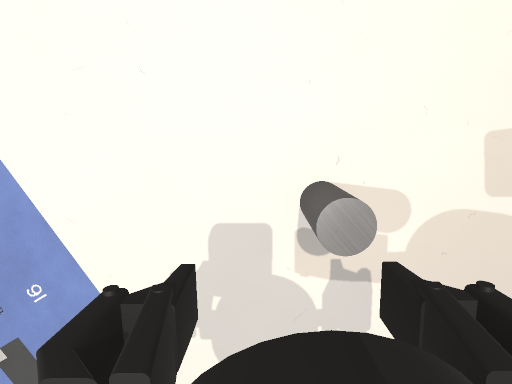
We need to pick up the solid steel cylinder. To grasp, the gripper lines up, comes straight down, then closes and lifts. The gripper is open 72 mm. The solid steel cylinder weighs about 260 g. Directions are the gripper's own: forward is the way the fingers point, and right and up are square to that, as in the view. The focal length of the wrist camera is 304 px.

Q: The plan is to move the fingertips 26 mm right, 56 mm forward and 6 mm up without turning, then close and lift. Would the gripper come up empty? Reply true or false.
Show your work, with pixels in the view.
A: Open fingertips: (262, 234) and (389, 232)
Their height above the table: 24 mm
Way in: clear.
The fingers overlap it by 34 mm from their tips.
Width at the pads: 27 mm
Once gripped, the pads press on it about 5° from head-on.
Weight: about 260 g
Center of mass: (331, 212), 9 mm horizontally from the middle of where it's gripped
The pads can hold that.
Answer: false
